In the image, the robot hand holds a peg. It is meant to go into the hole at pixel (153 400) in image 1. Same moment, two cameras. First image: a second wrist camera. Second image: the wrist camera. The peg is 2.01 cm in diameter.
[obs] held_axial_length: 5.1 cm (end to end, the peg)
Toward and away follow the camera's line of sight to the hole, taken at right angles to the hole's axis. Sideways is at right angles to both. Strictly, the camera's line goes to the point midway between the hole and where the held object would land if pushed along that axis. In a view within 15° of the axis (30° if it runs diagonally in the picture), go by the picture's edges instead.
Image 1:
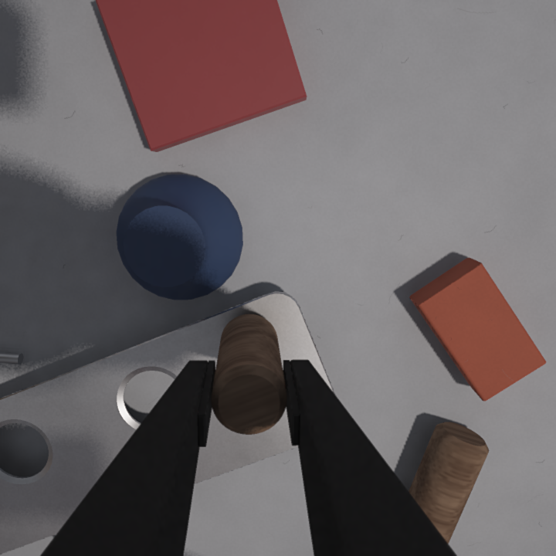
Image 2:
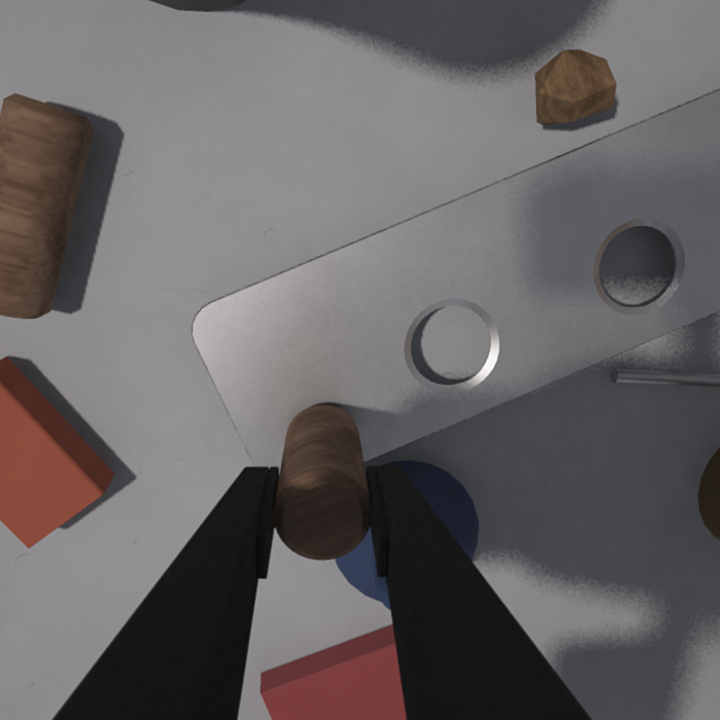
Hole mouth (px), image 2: [452, 347]
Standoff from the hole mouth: 2 mm
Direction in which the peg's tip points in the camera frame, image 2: [-0.05, -0.21, 0.98]
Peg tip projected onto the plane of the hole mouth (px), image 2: [322, 435]
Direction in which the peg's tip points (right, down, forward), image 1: [-0.05, -0.21, 0.98]
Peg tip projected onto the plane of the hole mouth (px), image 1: [249, 338]
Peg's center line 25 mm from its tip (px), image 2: [322, 472]

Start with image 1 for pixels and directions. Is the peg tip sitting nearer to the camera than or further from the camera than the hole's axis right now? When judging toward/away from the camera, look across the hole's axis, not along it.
Nearer

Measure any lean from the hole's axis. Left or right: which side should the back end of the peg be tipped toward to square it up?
Left

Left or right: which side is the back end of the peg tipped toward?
Right
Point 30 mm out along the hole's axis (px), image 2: [485, 375]
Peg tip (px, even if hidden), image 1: [249, 339]
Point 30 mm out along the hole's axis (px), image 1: [128, 440]
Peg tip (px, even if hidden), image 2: [322, 438]

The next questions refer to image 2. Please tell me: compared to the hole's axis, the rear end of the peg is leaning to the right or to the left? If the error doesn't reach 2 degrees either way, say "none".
Left

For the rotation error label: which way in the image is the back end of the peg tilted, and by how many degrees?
Left, 3°
